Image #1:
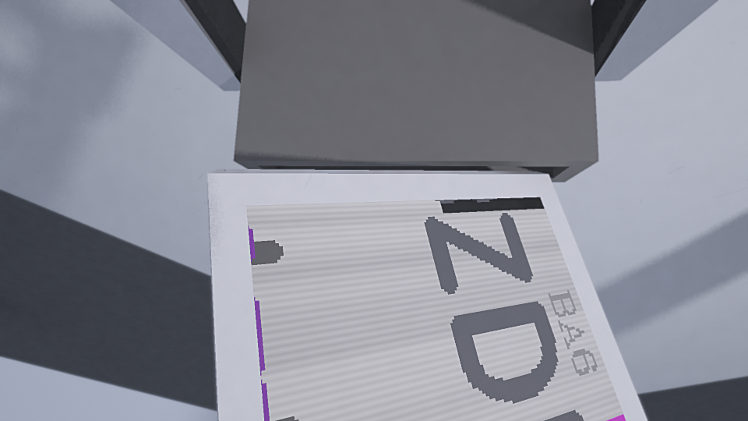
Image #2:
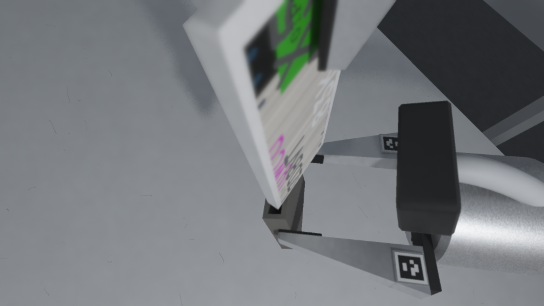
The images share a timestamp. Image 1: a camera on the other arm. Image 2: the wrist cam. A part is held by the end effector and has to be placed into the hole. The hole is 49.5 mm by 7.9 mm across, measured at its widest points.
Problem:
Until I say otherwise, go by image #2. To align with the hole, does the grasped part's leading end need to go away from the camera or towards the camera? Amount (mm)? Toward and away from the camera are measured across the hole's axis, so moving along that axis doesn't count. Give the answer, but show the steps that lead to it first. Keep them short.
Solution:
Image #2: tip at [296, 172], hole at [279, 177]
Image #1: tip at [398, 178], hole at [406, 172]
Let g be the gap along the axis, d the offset away from image #2's camera, and s the offset to the right in image #2
s ≈ 10.7 mm
In image #2 it looks -1.6 mm out along the axis: 0.56 g + 0.83 d - 0.05 s = -1.6
In image #1 it looks 0.9 mm out along the axis: 0.97 g + 0.11 d - 0.22 s = 0.9
Solving: g = 3.8 mm, d = -3.8 mm
=> away, 3.8 mm

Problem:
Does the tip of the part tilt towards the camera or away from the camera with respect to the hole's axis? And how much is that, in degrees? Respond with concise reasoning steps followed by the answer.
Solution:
If it were straight, the part would be seen about 34° from end-on
It's seen about 17° from end-on
Its back end leans 34 - 17 = 17° towards the camera, so its tip points away from the camera
=> away, 17°

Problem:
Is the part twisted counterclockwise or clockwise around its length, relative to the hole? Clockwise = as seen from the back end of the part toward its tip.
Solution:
clockwise

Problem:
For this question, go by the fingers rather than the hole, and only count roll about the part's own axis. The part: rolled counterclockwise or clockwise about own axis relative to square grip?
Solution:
clockwise

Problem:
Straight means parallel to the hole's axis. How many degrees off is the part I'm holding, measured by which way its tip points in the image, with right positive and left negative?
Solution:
-4°

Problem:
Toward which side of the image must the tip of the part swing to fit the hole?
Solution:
Right
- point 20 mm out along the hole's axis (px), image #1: [403, 292]
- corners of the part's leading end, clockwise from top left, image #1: [218, 169], [535, 171], [514, 185], [218, 188]
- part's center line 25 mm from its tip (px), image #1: [445, 370]
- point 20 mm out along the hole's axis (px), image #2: [271, 158]
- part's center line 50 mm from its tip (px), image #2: [296, 139]
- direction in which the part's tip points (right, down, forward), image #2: [0.08, 0.35, 0.93]
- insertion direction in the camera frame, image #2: [0.23, 0.59, 0.78]
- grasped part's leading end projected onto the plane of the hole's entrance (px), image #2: [297, 176]
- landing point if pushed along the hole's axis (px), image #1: [399, 152]

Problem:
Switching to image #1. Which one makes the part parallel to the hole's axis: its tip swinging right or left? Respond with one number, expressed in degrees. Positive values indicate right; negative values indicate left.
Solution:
14

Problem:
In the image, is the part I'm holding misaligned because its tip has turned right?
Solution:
No
